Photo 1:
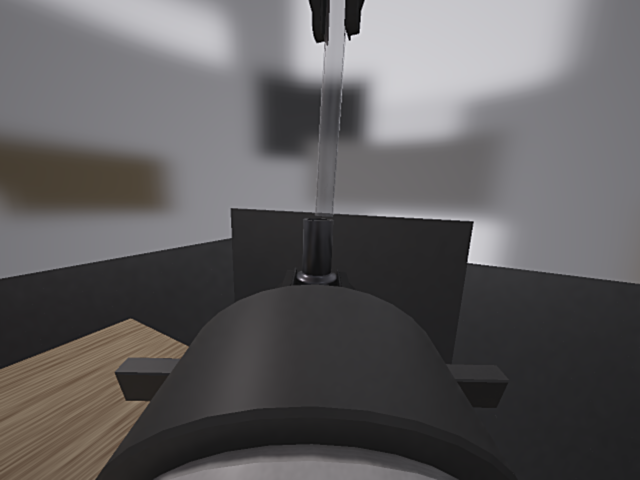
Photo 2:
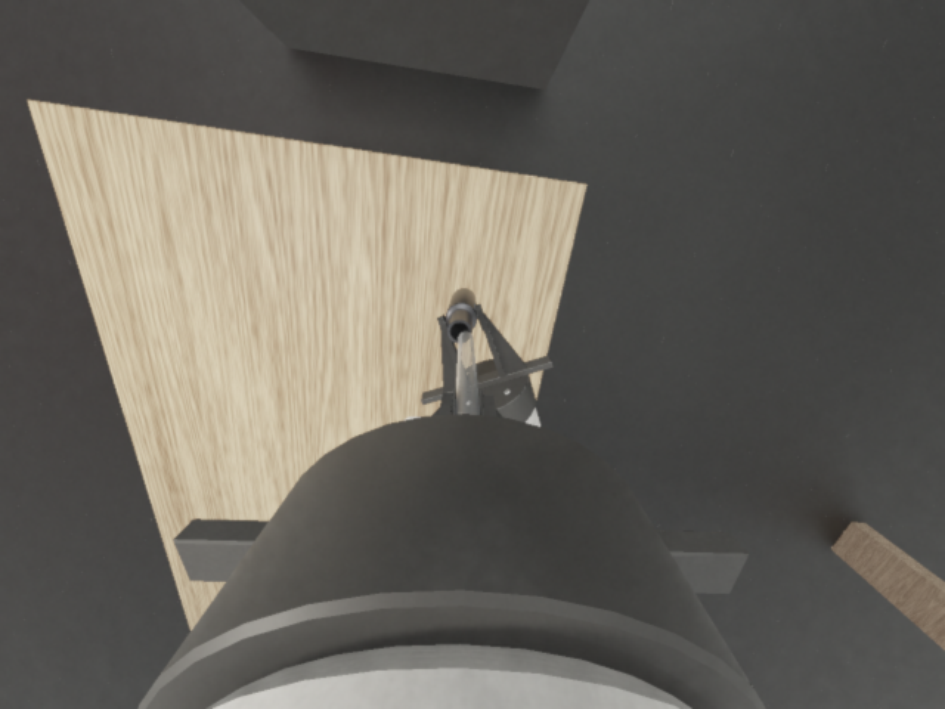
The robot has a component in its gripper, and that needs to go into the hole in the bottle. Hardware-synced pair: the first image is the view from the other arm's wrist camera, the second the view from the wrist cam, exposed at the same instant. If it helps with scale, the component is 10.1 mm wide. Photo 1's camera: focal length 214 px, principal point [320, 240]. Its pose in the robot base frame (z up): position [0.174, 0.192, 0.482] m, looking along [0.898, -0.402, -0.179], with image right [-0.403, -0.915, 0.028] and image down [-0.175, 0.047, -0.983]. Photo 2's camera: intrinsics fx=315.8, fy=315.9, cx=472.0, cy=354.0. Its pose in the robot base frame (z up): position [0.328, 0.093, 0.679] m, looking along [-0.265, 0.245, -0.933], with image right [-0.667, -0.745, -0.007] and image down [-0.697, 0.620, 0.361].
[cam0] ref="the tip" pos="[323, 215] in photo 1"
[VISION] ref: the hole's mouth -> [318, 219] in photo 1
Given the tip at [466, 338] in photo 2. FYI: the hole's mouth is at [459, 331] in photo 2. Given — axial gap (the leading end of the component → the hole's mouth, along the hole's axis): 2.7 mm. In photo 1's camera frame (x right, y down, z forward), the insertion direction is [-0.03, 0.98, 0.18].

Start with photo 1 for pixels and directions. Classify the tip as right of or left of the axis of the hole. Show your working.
Tip at [323, 215], hole at [318, 219]
Gap along the axis ≈ 2.7 mm
Pushed straight in, it lands at [323, 220]
Its miss has a component of 5.3 px right
Scale that way ≈ 1.77 px/mm
Offset = 5.3 / 1.77 = 3.0 mm
So: right

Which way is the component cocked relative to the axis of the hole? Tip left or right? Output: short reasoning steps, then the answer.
Tip at [323, 215]
50 mm back along its center line: [330, 116]
If it were straight, that would be at [327, 116]
The difference has a component of 2.6 px right
At about 1.97 px/mm, that's 2.6 / 1.97 = 1.3 mm
Its rear end leans asin(1.3 / 50) = 1° that way, so its tip points left
So: left

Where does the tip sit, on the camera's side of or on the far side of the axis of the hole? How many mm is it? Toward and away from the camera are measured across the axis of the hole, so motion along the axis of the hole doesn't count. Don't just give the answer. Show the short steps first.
Photo 1: tip at [323, 215], hole at [318, 219]
Photo 2: tip at [466, 338], hole at [459, 331]
Let g be the gap along the axis, d the offset away from photo 1's camera, and s the offset to the right in photo 1
s ≈ 3.0 mm
In photo 1 it looks 2.2 mm out along the axis: 1.0 g + 0.08 d = 2.2
In photo 2 it looks 4.0 mm out along the axis: 0.29 g - 0.86 d - 0.42 s = 4.0
Solving: g = 2.6 mm, d = -5.2 mm
So: camera's side, 5.2 mm

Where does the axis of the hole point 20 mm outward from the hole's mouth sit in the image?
[319, 183]

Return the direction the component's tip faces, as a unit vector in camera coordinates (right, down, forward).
[-0.06, 0.98, 0.18]

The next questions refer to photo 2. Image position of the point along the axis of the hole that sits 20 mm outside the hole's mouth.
[458, 341]

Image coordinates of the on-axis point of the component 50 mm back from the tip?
[466, 367]

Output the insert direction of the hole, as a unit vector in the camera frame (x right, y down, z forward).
[0.00, -0.36, 0.93]

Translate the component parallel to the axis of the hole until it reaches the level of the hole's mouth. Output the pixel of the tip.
[466, 337]

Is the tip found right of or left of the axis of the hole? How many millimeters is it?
right, 4.8 mm

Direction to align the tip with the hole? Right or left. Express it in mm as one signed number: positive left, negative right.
+4.8

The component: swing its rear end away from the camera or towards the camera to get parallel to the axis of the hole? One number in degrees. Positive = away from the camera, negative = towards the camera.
0
